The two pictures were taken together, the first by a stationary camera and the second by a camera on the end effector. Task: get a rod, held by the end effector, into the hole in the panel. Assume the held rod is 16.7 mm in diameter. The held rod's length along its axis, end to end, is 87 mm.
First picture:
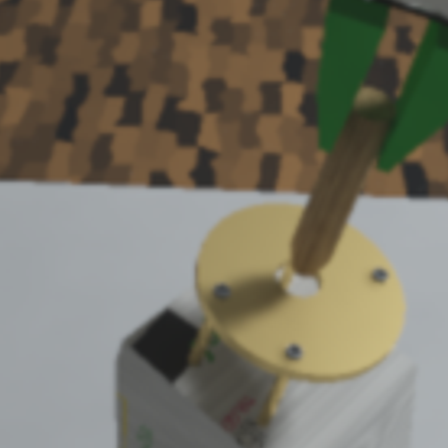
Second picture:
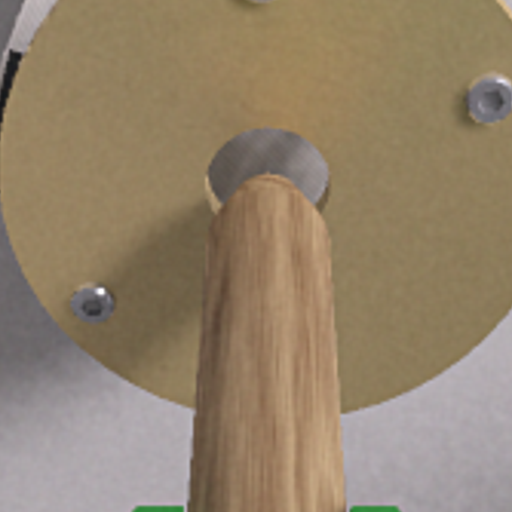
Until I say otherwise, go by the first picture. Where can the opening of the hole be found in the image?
(299,277)
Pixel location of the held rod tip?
(303,267)
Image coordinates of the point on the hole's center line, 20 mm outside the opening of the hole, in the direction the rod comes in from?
(314,243)
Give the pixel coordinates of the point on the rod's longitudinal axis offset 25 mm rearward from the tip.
(322,223)
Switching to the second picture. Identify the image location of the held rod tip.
(267,207)
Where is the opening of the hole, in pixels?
(268,186)
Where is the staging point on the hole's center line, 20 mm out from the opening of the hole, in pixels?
(267,260)
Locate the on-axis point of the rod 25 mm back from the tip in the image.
(267,306)
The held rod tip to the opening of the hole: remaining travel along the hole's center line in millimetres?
6.0 mm
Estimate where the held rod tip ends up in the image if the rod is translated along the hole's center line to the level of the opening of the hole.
(268,185)
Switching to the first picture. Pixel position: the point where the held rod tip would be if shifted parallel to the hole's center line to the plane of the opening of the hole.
(299,277)
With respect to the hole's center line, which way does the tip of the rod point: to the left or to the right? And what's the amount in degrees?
0.0 degrees
